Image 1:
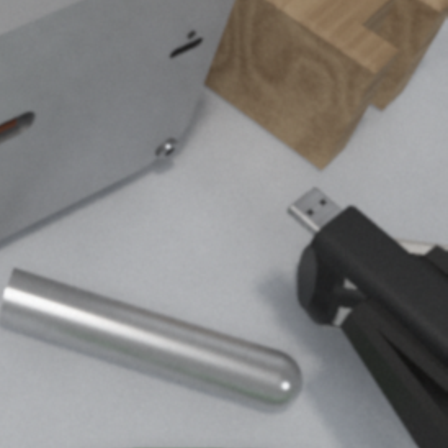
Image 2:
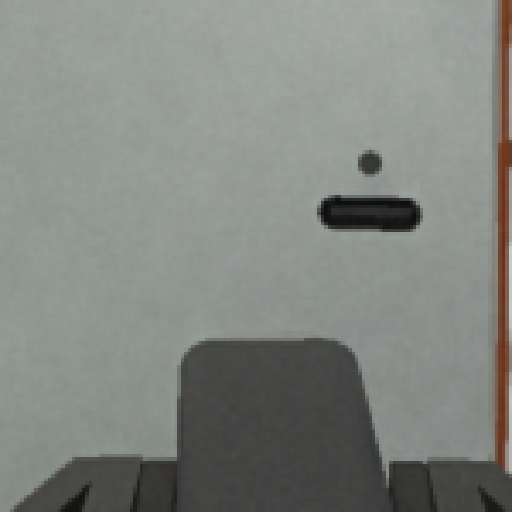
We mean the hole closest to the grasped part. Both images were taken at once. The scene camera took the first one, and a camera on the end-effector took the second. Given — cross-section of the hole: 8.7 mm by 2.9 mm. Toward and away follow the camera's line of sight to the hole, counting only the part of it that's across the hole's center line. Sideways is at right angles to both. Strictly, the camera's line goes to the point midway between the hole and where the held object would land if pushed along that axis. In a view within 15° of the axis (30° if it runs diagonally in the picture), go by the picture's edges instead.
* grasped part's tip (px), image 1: [300, 199]
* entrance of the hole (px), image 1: [186, 47]
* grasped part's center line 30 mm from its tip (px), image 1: [434, 314]
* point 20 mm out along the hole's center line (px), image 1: [249, 116]
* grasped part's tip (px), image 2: [265, 350]
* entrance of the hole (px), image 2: [370, 213]
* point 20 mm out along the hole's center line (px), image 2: [354, 278]
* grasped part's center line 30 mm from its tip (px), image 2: [283, 508]
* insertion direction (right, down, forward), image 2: [0.10, -0.02, 0.99]
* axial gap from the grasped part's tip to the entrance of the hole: 40 mm
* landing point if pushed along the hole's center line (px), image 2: [314, 208]
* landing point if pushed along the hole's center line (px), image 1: [168, 55]

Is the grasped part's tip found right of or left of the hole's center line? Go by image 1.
left

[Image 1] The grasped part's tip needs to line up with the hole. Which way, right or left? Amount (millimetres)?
right, 4 mm

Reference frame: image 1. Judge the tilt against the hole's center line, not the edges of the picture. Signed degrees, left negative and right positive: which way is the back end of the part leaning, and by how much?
+7°

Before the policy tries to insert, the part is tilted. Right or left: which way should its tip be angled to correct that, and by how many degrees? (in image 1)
Right, 7 degrees

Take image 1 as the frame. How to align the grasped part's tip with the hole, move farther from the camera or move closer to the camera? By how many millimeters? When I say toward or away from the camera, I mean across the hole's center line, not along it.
farther, 3 mm
